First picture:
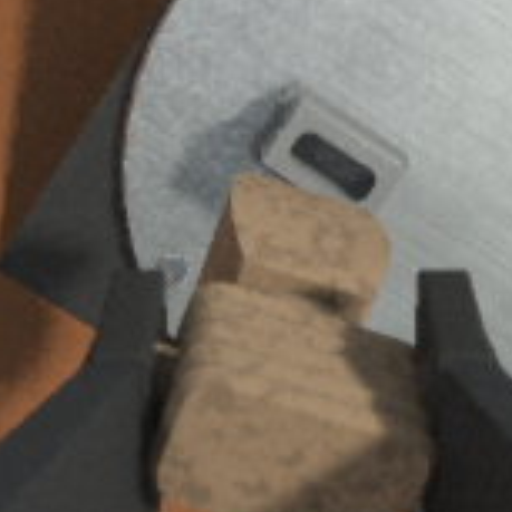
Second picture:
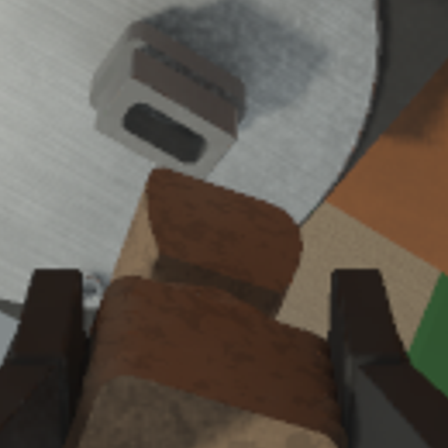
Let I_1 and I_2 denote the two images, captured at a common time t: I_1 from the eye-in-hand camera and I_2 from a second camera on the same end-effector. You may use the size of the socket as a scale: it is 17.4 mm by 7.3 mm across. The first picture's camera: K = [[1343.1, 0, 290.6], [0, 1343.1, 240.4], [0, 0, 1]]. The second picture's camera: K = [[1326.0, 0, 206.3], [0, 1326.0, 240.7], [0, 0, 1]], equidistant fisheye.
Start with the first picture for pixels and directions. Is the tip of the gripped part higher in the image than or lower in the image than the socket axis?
Lower
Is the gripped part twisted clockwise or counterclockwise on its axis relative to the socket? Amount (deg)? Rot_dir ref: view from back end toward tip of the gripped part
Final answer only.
Counterclockwise, 14 degrees
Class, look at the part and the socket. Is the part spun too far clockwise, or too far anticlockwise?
anticlockwise
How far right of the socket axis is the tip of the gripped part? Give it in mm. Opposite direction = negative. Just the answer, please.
-8
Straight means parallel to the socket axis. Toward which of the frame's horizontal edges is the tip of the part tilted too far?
Toward the top edge
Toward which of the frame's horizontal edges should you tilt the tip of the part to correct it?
Toward the bottom edge
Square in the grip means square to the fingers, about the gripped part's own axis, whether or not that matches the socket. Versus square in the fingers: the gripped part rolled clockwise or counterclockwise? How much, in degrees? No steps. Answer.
Clockwise, 20 degrees
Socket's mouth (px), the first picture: (332, 167)
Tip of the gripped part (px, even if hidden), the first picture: (292, 198)
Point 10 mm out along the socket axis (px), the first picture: (335, 176)
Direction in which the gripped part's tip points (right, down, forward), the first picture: [0.00, -0.41, 0.91]
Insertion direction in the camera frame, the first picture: [-0.02, -0.23, 0.97]
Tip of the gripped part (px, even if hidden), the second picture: (205, 194)
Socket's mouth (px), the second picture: (165, 133)
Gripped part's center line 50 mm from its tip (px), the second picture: (205, 327)
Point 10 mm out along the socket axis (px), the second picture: (162, 161)
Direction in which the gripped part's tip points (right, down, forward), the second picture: [0.00, -0.41, 0.91]
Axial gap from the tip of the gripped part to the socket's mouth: 23 mm
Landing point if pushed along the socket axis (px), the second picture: (208, 127)
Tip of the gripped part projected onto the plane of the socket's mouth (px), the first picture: (289, 174)
